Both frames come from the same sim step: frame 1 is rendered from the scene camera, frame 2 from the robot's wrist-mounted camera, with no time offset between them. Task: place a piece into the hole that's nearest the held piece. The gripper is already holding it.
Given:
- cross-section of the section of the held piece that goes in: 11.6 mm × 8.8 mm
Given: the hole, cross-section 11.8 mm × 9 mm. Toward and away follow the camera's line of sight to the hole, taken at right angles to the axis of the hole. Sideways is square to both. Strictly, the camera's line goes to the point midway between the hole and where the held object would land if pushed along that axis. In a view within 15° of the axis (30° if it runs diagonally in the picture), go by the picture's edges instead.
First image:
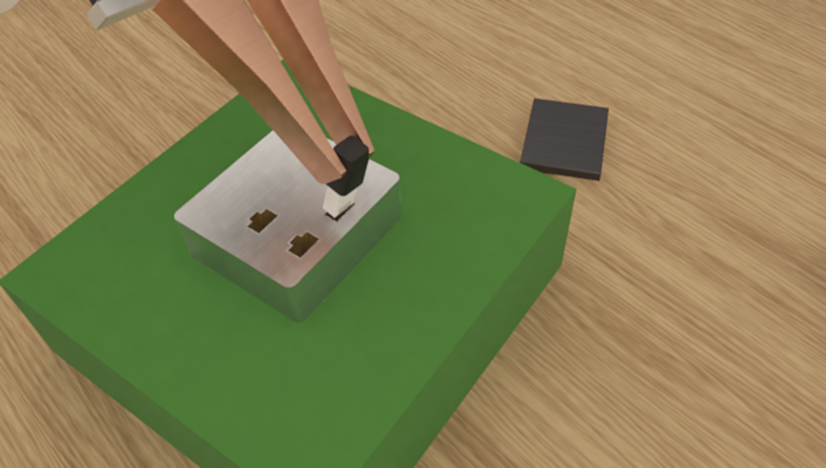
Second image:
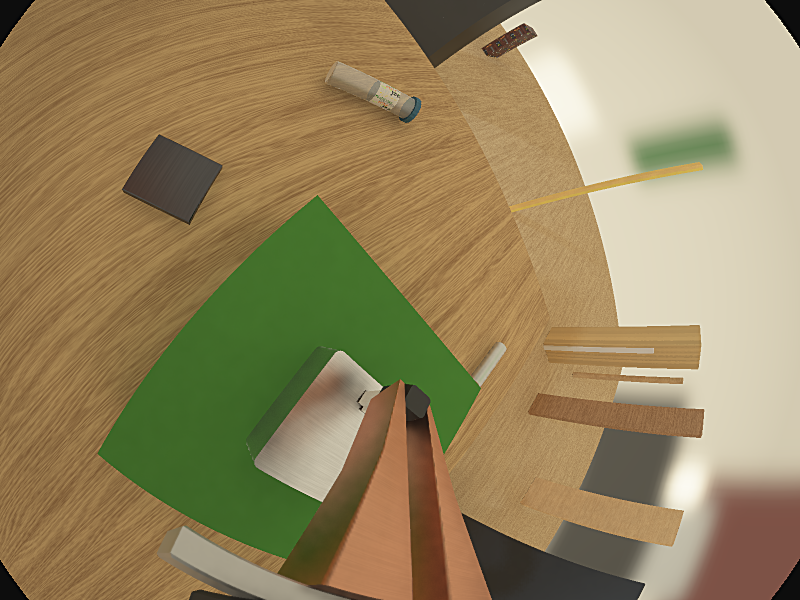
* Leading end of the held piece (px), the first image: (338, 205)
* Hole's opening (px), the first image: (339, 209)
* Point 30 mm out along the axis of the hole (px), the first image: (331, 157)
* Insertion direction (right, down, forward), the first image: [0.03, 0.63, 0.77]
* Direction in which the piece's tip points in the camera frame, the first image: [-0.23, 0.60, 0.77]
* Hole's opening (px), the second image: (369, 402)
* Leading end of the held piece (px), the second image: (370, 404)
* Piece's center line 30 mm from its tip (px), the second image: (410, 402)
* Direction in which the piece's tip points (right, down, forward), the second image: [-0.62, 0.29, 0.73]
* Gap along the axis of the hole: 1.6 mm
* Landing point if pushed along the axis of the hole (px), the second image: (368, 403)
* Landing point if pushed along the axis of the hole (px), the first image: (338, 208)
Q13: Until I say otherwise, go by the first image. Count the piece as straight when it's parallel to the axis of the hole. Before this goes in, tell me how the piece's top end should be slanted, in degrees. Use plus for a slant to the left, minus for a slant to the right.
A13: +14°
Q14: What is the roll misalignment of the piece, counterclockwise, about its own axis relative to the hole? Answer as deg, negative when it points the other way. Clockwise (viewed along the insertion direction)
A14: -3
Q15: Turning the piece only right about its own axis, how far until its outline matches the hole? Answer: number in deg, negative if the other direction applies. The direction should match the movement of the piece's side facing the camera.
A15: +3
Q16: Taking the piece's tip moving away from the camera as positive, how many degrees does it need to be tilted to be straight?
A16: -4°
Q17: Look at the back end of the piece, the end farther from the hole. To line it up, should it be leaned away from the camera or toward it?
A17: Away
